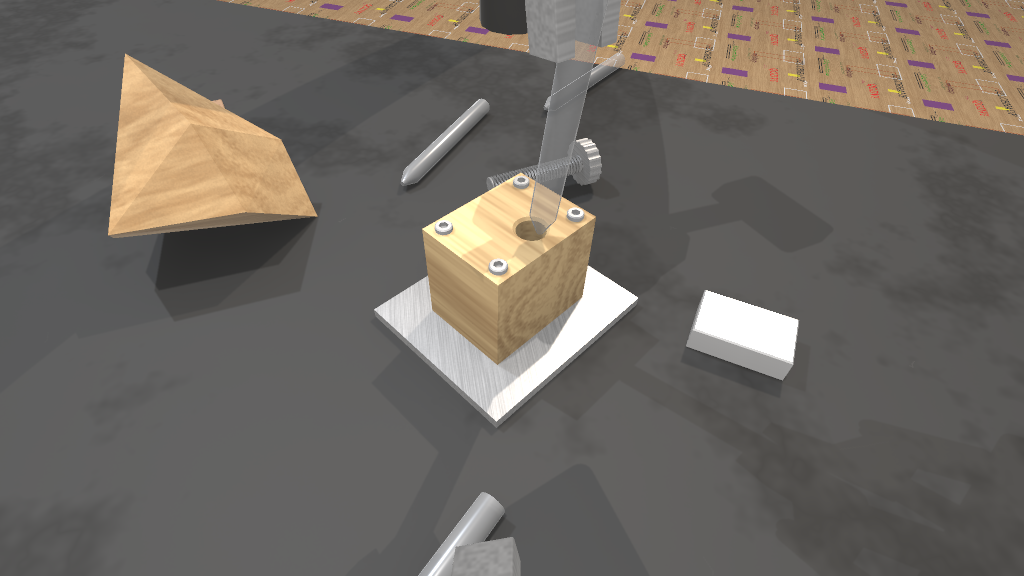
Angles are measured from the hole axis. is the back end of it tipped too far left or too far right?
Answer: right

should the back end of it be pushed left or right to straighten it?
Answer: left

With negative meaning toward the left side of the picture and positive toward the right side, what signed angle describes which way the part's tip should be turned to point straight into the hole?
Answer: +5°

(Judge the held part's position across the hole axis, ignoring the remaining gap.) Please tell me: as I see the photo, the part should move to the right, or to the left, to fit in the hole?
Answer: To the left

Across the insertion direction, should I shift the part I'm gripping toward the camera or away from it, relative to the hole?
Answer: I should shift it away from the camera.

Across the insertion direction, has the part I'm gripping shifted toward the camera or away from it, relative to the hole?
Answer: It has shifted toward the camera.

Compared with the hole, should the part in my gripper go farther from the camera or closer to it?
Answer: It should go farther from the camera.

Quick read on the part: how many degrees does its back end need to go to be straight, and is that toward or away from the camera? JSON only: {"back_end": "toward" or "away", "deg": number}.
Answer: {"back_end": "away", "deg": 6}
